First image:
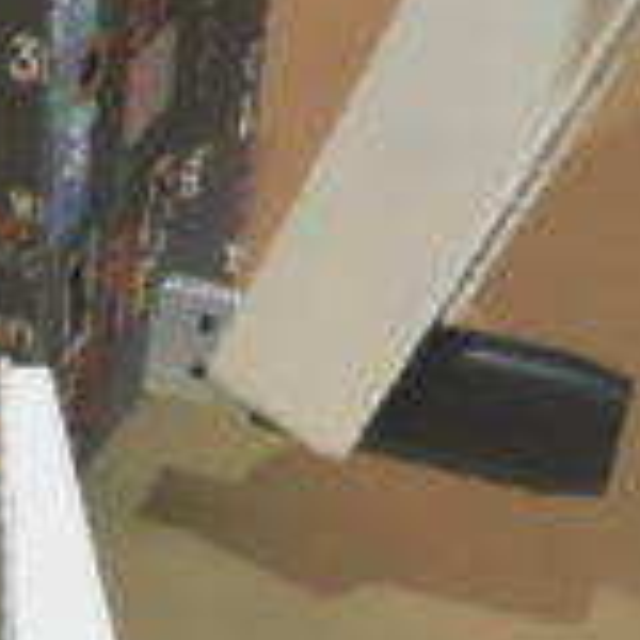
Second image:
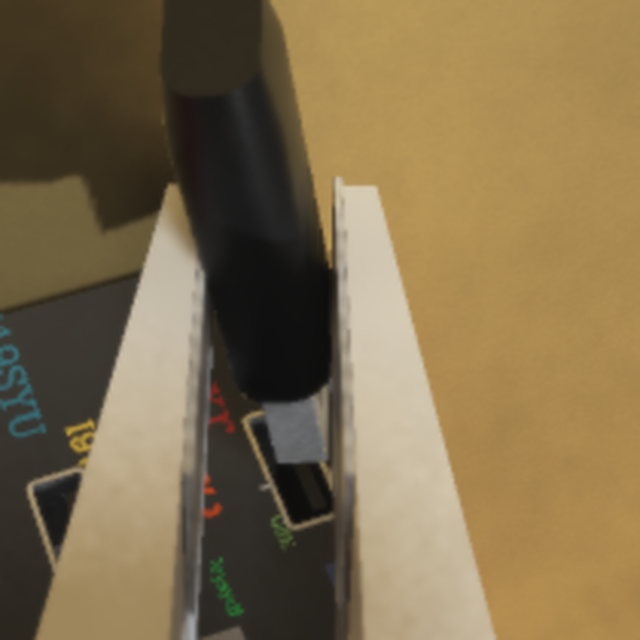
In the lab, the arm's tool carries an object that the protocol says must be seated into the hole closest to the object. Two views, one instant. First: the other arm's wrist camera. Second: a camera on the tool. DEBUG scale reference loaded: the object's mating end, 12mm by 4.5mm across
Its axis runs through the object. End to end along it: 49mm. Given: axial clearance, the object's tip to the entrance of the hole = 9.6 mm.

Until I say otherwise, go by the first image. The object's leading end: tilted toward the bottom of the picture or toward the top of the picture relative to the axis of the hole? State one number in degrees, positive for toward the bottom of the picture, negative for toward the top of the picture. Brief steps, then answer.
Leading end at (155, 330)
30 mm back along its center line: (433, 395)
If it were straight, that would be at (423, 412)
The difference has a component of 19.7 px toward the top of the picture
At about 9.74 px/mm, that's 19.7 / 9.74 = 2.0 mm
Its back end leans asin(2.0 / 30) = 4° that way, so its leading end points toward the bottom of the picture
=> +4

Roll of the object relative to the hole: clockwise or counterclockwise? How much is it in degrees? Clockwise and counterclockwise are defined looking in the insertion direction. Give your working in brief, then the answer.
Across its leading end, its midline runs from (145, 383) to (165, 277)
Matched to the hole, that would run from (151, 375) to (160, 284)
So it's rolled about 21° clockwise
=> Clockwise, 21°

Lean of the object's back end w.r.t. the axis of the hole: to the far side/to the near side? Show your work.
If it were straight, the object would be seen about 72° from end-on
It's seen about 80° from end-on
Its back end leans 80 - 72 = 8° to the far side, so its leading end points to the near side
=> Far side
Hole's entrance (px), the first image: (77, 302)
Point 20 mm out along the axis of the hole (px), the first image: (248, 354)
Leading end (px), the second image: (302, 404)
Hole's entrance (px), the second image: (292, 464)
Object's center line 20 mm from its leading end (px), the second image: (271, 274)
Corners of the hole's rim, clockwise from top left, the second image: (246, 419), (293, 405), (340, 510), (292, 526)
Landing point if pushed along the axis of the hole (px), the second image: (300, 461)
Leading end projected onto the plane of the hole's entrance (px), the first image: (74, 306)

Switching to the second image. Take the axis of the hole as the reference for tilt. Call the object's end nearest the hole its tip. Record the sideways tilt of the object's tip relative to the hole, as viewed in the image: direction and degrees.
Right, 8°

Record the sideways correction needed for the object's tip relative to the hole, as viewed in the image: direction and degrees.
Left, 8°

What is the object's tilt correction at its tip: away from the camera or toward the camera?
The tip needs 2° toward the camera.

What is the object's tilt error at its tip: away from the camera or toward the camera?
The tip is off by 2° away from the camera.
